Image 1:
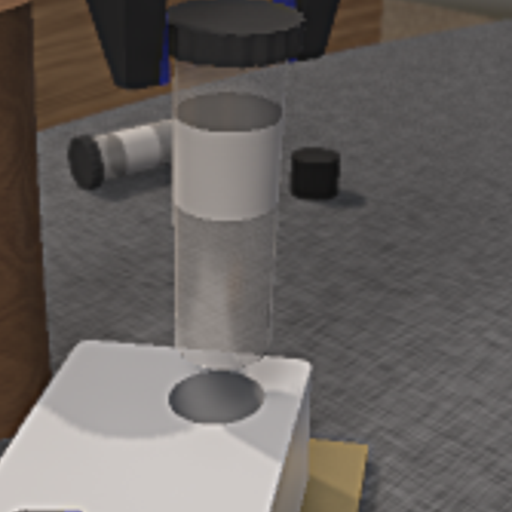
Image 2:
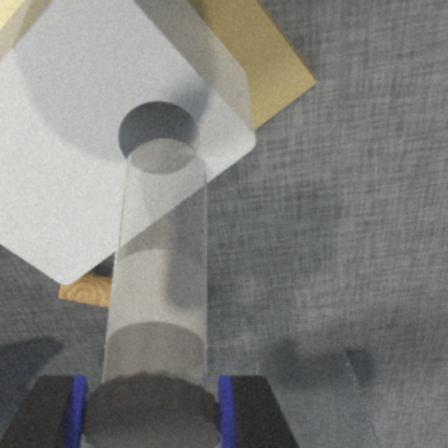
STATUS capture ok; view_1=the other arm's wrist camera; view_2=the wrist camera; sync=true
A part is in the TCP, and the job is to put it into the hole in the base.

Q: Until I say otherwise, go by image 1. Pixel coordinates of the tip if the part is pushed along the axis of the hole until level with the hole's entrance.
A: (224, 394)
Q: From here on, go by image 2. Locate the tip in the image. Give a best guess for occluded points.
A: (166, 170)
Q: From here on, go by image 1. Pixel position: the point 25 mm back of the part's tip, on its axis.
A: (225, 241)
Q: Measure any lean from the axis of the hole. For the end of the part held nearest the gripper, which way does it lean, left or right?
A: right
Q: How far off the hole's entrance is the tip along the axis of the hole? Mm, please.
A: 12.5 mm
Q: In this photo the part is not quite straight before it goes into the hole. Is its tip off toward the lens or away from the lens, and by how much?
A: Away from the lens, 5°
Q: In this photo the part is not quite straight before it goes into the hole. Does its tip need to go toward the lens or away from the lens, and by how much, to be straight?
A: Toward the lens, 5°
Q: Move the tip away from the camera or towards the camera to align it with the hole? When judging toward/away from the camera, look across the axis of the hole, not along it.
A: Towards
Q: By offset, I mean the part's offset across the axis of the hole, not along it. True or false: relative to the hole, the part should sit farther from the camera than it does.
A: False
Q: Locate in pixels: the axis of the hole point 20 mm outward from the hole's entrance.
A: (213, 315)
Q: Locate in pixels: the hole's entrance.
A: (216, 396)
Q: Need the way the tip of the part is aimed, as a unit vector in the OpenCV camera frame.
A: [-0.10, 0.72, 0.69]
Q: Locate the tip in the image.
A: (223, 344)
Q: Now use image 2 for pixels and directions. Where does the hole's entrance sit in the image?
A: (159, 139)
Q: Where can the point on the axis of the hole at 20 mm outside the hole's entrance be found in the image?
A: (157, 188)
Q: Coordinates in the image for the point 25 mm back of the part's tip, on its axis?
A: (161, 247)
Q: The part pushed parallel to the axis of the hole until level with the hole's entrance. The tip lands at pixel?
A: (166, 140)
